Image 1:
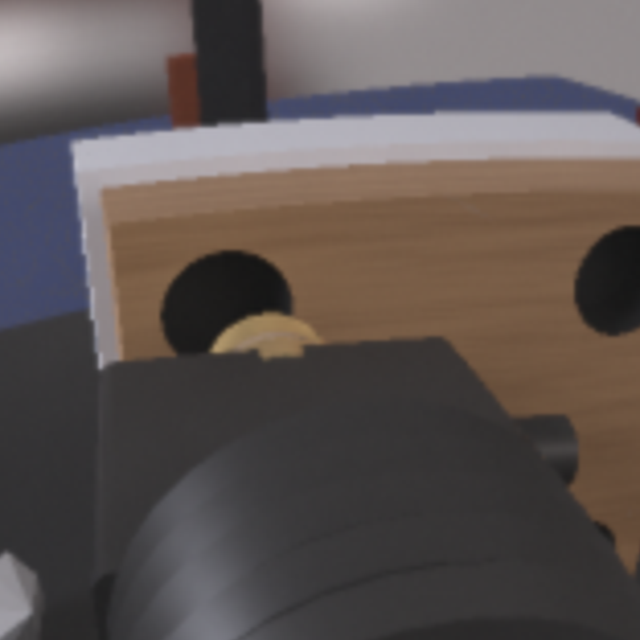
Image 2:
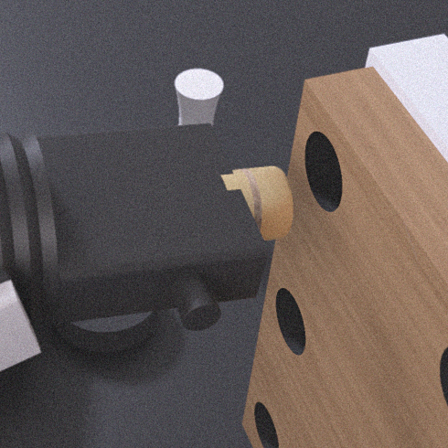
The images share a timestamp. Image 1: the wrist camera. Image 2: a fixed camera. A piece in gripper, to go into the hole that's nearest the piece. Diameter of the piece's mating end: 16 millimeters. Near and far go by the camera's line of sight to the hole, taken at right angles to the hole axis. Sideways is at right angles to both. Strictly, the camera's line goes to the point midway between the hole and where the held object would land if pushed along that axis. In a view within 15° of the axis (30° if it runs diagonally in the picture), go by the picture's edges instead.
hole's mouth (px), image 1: (227, 313)
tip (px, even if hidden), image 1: (267, 371)
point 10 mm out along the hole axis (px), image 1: (242, 344)
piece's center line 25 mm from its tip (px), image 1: (301, 463)
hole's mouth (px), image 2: (322, 171)
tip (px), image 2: (279, 202)
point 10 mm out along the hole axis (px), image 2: (281, 181)
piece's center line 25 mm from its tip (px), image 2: (170, 213)
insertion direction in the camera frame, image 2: [0.94, -0.23, 0.26]
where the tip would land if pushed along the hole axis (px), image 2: (325, 191)
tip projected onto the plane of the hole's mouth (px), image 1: (249, 334)

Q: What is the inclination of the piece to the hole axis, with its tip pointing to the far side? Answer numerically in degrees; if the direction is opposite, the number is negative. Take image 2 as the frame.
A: 0.8

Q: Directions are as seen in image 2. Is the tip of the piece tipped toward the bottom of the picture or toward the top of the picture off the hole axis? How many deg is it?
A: 6.5° down
